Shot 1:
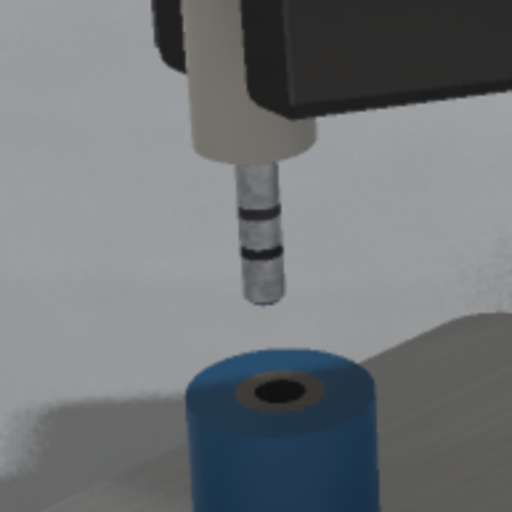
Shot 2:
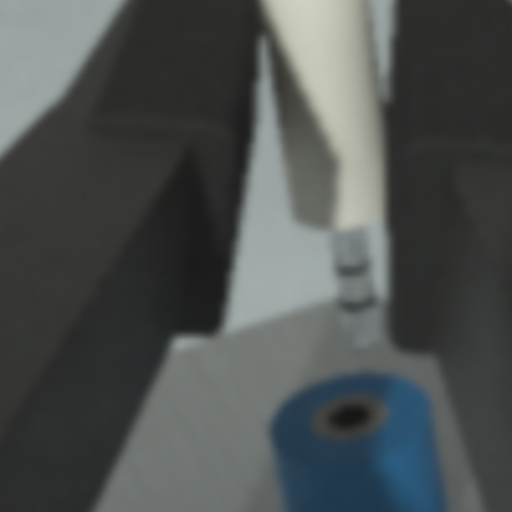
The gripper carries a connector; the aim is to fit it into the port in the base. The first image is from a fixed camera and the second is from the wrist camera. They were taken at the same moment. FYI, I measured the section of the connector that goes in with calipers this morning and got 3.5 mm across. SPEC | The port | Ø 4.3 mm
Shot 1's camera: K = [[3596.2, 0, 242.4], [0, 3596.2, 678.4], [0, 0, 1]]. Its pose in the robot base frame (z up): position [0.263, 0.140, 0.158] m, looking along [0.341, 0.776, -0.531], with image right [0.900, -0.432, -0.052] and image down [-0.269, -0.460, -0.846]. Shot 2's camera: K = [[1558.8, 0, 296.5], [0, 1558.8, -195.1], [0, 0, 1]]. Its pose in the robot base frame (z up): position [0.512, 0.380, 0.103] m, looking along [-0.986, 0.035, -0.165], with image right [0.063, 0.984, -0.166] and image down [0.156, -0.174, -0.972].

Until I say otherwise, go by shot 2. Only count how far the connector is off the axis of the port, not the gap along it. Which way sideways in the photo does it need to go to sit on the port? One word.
left
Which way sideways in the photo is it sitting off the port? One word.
right
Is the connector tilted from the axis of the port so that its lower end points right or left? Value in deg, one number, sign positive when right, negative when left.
-1.5
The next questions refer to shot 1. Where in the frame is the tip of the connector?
[264, 299]
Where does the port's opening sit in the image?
[280, 391]
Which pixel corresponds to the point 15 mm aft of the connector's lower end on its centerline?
[253, 128]
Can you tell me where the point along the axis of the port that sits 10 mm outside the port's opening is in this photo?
[274, 282]
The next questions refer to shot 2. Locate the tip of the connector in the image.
[363, 343]
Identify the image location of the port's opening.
[349, 417]
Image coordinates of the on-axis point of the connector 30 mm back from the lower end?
[320, 43]
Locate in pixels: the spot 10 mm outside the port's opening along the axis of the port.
[332, 321]
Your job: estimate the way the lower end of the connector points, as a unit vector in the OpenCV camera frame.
[0.14, 0.98, 0.17]
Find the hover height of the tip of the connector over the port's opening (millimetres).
7.3 mm
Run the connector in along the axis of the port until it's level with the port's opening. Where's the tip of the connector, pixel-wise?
[376, 413]
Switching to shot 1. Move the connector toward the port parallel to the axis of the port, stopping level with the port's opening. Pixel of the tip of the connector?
[269, 379]
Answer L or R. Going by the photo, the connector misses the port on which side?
L
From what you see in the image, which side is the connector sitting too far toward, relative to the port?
The left
